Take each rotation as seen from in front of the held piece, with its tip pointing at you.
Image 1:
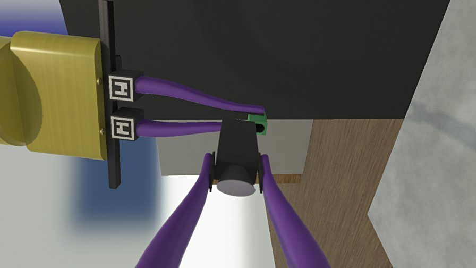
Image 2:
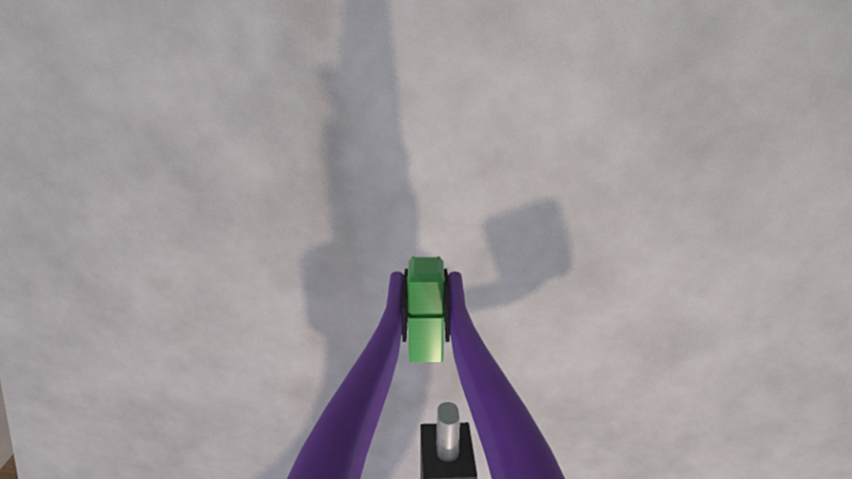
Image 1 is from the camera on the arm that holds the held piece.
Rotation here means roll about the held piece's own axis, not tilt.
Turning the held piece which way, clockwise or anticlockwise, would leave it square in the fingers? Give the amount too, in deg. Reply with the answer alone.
Clockwise, 7 degrees
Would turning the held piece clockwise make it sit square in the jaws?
Yes
